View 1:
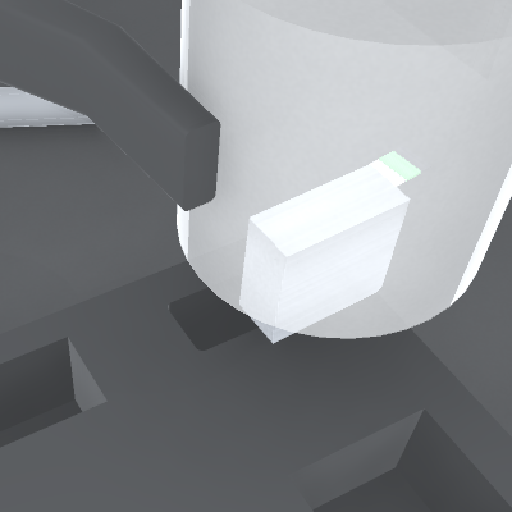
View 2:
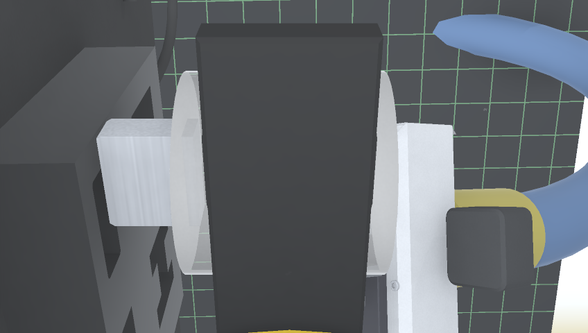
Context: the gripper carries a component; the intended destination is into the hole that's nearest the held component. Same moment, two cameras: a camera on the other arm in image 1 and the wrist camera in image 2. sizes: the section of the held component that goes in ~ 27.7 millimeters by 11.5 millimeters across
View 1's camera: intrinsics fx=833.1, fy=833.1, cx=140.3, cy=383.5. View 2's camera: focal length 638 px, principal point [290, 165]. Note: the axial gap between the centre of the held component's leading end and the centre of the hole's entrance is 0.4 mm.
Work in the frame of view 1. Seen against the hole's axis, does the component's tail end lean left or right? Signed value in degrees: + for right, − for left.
-1
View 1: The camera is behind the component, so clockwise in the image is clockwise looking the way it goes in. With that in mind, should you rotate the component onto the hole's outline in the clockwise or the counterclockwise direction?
Rotate it in the clockwise direction.
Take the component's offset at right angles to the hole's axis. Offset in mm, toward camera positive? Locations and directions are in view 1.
-3.2 mm
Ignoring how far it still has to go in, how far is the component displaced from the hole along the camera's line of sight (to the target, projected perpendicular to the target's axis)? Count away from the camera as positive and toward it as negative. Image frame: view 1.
+3.2 mm
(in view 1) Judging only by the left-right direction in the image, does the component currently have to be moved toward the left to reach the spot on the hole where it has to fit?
Yes
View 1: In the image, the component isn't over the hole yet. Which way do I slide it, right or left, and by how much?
Left, 12.7 mm
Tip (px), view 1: [310, 299]
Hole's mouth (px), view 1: [246, 301]
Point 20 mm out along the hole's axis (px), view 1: [256, 230]
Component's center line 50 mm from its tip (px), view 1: [356, 89]
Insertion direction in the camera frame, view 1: [0.00, 0.58, 0.81]
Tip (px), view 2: [108, 172]
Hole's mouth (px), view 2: [107, 220]
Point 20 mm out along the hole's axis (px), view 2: [180, 219]
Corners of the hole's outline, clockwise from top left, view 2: [106, 159], [121, 252], [108, 281], [91, 183]
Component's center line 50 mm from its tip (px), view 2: [289, 172]
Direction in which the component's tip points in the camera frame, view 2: [-1.00, 0.00, 0.00]
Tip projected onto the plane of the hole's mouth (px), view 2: [107, 172]
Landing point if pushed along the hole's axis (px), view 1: [309, 301]
